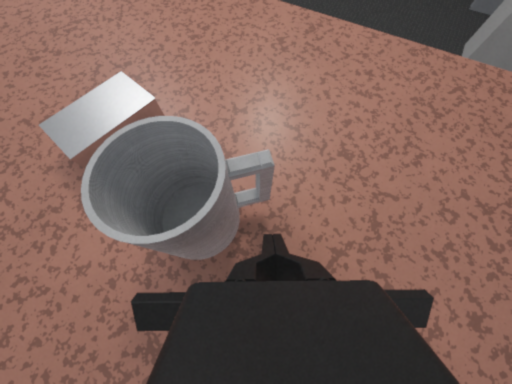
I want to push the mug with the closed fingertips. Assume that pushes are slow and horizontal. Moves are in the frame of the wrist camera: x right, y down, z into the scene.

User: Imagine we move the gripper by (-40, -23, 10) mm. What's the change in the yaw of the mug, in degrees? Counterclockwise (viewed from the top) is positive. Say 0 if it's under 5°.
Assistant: 0

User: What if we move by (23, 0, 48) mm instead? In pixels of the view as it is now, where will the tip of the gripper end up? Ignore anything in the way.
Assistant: (293, 234)
